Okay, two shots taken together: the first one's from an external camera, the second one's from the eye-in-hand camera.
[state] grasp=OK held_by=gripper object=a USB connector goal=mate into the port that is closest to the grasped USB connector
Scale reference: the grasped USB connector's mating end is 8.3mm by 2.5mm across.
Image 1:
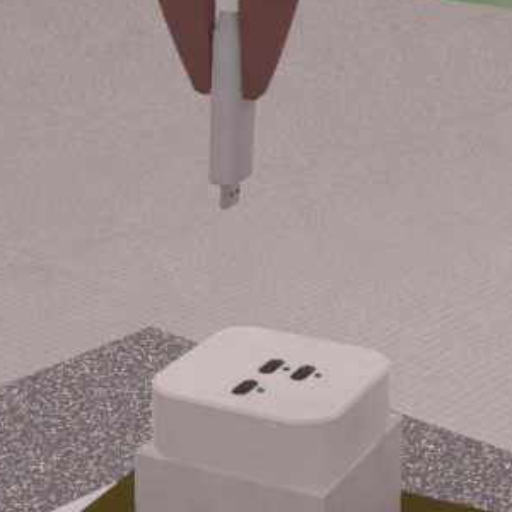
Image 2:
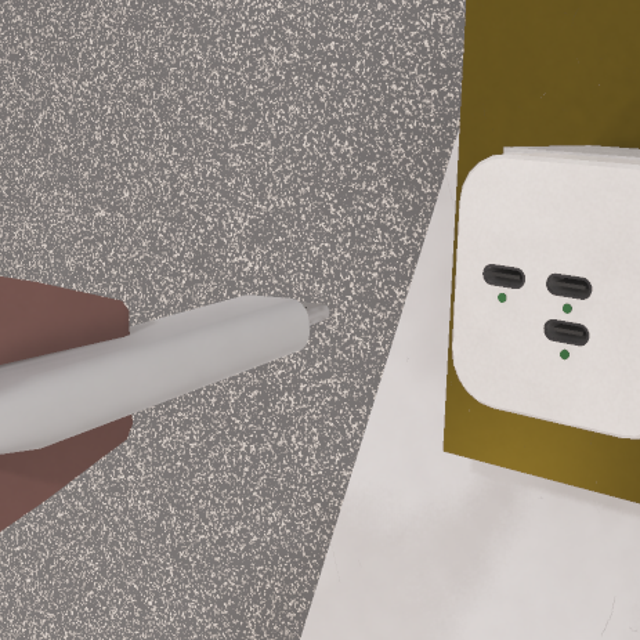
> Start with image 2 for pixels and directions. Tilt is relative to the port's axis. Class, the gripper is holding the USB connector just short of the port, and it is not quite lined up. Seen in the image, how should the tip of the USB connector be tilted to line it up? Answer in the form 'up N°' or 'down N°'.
down 2°

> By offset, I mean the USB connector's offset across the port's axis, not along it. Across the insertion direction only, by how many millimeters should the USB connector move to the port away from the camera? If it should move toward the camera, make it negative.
-3.3 mm

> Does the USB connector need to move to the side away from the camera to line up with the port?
No

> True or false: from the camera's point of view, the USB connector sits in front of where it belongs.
False

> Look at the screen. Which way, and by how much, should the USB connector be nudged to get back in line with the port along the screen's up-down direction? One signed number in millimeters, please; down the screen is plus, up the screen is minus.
+3.6 mm

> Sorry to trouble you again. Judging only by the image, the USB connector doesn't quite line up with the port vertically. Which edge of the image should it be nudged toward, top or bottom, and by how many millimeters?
Bottom, 3.6 mm

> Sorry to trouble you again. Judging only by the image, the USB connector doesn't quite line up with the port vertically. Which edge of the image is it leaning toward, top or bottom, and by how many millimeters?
Top, 3.6 mm

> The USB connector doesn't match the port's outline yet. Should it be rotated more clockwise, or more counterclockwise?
It should be rotated more clockwise.

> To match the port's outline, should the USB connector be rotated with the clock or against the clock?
with
